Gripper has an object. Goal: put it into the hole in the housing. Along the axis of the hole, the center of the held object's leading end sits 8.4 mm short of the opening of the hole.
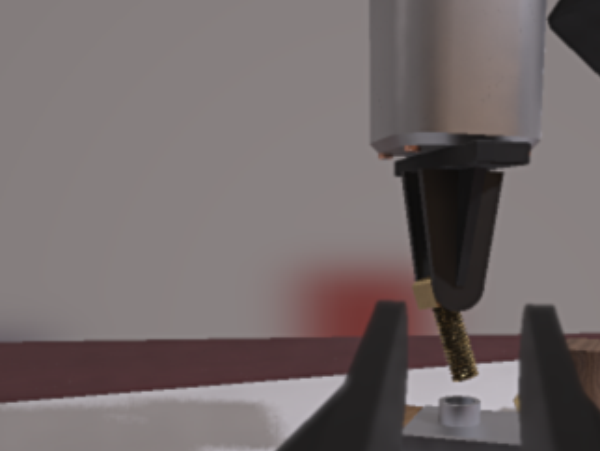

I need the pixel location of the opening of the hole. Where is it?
(459, 400)
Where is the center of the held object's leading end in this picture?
(465, 377)
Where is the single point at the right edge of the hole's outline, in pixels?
(475, 401)
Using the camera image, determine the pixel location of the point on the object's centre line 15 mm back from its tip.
(453, 336)
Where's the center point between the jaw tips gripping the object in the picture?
(448, 306)
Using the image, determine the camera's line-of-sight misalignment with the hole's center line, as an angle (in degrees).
75
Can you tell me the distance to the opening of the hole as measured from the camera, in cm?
24.5 cm
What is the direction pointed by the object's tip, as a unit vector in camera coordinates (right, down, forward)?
[0.28, 0.94, 0.18]
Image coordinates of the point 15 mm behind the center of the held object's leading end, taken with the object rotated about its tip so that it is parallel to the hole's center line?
(466, 334)
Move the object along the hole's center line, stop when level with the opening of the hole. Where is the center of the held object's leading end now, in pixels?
(465, 401)
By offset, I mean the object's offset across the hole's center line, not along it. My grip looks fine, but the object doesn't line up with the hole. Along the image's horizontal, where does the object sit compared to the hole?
To the right of it.
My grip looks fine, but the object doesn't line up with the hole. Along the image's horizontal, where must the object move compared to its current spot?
To the left of it.
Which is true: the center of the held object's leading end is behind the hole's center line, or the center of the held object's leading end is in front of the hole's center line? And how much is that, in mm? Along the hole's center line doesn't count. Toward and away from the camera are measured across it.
Hard to tell from this view: probably between 5.0 mm in front and 6.0 mm behind. A closer look or another angle would help.
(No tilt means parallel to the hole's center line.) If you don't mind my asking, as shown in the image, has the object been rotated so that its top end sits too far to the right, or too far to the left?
Its top end sits 17° too far to the left.
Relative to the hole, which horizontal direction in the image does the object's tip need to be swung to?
Left
